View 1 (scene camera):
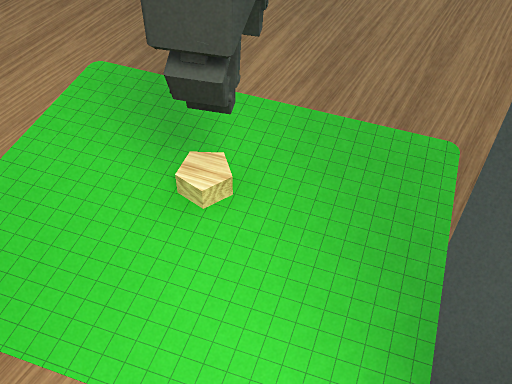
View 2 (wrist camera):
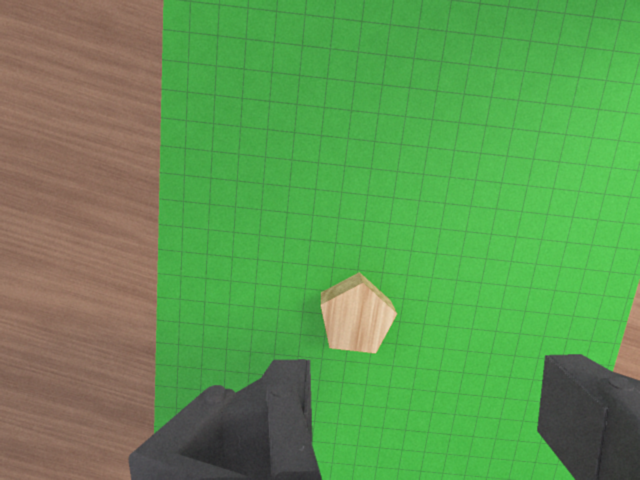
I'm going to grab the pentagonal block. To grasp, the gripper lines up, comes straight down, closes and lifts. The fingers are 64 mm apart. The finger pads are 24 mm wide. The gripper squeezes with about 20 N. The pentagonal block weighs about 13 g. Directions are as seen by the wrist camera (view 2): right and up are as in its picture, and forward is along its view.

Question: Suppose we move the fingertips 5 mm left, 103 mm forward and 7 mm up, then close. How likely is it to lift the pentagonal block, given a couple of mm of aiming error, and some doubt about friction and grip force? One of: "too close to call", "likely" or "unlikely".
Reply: too close to call

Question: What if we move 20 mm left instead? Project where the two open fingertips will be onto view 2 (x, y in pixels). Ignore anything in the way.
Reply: (241, 397) and (470, 393)

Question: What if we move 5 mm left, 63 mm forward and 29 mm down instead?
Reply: (302, 405) and (447, 403)
